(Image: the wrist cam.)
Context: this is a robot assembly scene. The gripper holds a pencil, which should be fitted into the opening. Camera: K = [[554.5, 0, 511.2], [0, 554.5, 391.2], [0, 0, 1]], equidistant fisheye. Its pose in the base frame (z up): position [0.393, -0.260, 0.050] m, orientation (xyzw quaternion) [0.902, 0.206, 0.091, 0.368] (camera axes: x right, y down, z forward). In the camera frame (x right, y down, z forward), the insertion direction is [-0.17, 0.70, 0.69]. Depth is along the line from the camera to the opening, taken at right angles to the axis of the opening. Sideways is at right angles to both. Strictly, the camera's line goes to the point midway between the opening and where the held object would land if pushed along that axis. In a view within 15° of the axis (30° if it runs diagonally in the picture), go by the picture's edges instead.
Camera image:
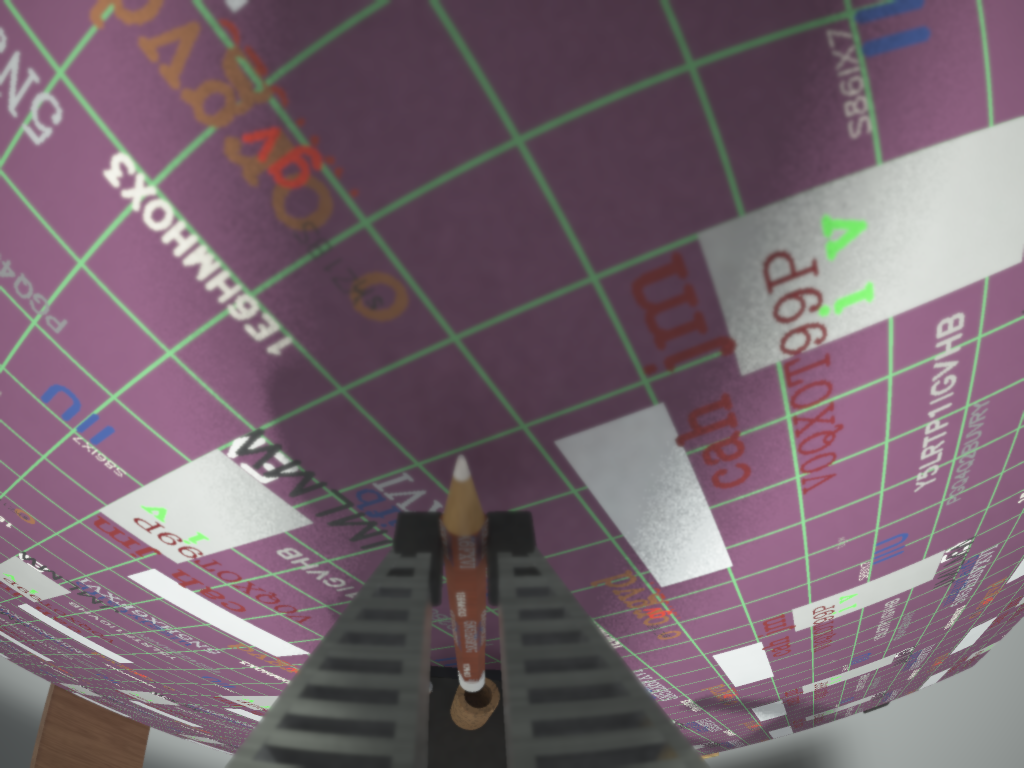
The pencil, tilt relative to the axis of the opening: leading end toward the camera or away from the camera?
away
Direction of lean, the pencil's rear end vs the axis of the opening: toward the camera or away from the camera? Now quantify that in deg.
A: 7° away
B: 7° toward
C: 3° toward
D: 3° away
C
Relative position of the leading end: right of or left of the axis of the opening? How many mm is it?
left, 4.1 mm
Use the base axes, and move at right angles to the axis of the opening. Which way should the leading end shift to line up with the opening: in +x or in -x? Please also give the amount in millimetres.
+x, 2.9 mm
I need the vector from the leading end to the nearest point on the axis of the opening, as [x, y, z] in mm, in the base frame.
[2.9, 0.9, 3.5]
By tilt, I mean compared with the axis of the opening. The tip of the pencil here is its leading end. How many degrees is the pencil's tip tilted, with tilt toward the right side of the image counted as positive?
6°
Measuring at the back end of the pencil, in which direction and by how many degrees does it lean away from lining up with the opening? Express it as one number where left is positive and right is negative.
+6°
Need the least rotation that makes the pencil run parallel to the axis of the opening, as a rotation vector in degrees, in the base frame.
[0, 0, -7]
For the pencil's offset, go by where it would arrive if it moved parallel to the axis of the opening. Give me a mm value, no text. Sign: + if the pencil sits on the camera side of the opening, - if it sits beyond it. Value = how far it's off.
-2.1
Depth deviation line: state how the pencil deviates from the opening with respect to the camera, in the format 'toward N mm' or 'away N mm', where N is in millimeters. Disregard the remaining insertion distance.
away 2.1 mm
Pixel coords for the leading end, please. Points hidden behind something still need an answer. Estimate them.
(472, 680)
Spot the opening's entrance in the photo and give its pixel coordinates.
(478, 695)
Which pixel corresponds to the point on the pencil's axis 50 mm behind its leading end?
(469, 632)
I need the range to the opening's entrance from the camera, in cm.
20.8 cm
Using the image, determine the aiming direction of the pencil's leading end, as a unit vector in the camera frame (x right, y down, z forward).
[-0.05, 0.71, 0.70]
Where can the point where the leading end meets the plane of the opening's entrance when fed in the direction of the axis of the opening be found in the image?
(470, 685)
